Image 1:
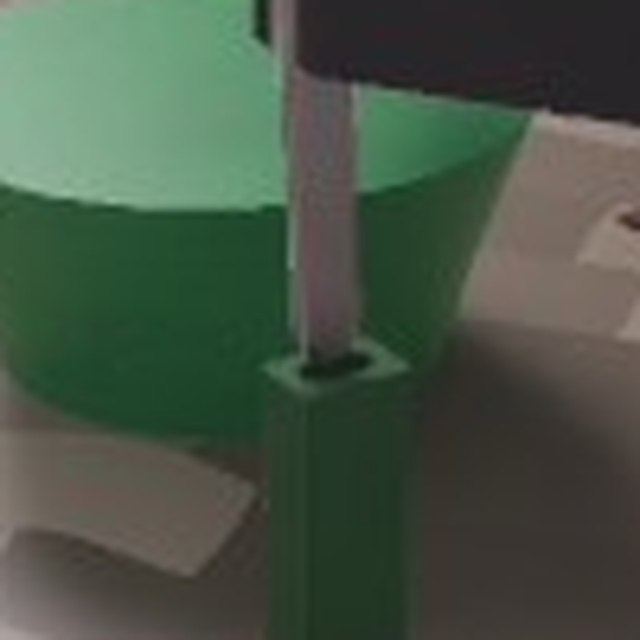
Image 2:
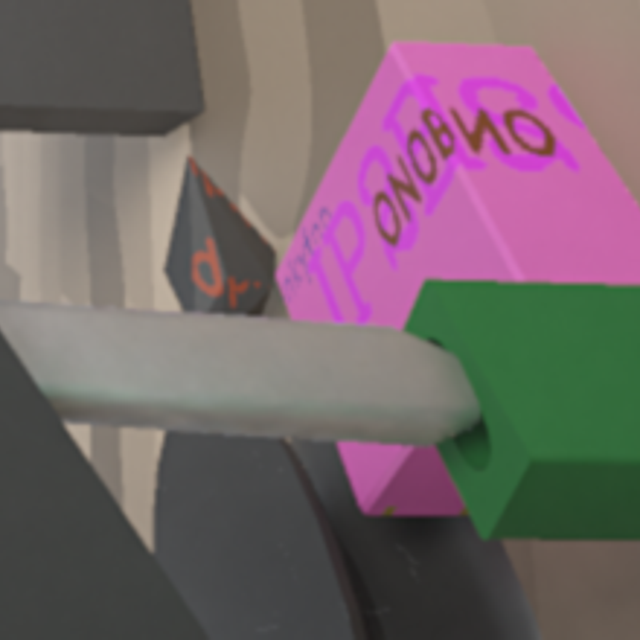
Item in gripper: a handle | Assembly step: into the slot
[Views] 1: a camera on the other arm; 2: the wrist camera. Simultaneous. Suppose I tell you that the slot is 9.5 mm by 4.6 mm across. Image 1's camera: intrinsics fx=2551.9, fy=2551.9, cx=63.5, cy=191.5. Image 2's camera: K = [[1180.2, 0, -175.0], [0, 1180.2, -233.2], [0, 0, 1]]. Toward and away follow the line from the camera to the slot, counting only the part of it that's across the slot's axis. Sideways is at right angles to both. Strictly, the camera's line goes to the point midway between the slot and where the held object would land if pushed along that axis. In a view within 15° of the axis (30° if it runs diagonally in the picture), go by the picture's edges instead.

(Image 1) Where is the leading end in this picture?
[328, 356]

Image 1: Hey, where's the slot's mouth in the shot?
[335, 366]

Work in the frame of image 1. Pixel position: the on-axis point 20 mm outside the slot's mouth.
[336, 208]

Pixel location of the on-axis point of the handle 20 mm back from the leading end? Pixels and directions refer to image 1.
[321, 200]

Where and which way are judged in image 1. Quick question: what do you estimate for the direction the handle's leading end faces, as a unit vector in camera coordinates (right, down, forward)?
[0.09, 0.90, 0.42]

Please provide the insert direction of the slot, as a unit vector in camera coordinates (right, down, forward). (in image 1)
[0.04, 0.91, 0.40]

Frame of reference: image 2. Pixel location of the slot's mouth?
[453, 402]

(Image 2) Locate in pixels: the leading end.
[462, 388]

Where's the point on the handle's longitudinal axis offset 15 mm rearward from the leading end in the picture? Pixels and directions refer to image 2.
[256, 374]

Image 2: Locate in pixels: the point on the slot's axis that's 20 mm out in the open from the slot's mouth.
[187, 397]

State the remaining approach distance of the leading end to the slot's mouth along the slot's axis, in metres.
0.0003 m

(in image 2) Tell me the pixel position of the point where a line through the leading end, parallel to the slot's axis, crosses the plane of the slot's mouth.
[466, 388]

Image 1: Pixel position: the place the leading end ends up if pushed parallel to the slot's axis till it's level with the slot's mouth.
[328, 358]

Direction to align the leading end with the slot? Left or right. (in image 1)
right

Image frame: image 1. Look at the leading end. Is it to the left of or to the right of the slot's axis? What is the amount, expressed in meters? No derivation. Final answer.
0.0008 m left

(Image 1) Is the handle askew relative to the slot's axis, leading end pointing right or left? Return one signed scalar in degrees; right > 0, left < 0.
+2

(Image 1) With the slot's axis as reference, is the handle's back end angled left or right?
left

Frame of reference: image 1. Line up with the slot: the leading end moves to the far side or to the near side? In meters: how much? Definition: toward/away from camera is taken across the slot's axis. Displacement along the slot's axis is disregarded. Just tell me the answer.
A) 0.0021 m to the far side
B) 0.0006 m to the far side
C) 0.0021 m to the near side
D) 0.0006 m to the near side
C

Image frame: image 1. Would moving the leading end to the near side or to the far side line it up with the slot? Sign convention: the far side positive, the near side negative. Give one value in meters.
-0.0021
